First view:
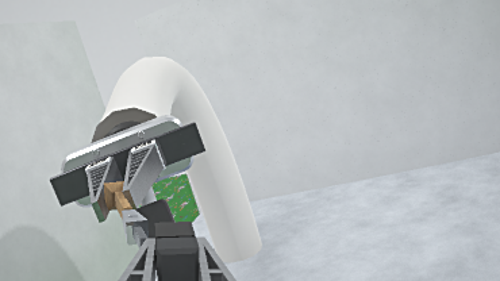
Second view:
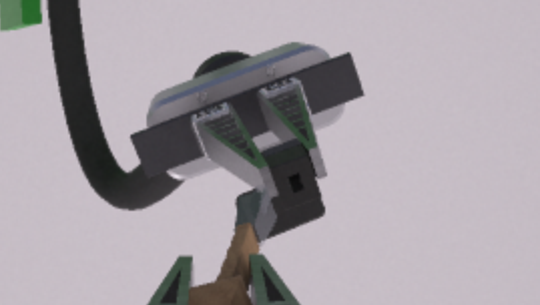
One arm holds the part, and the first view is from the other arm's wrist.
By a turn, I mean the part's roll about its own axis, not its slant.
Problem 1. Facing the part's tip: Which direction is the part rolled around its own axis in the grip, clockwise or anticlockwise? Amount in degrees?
Clockwise, 19°
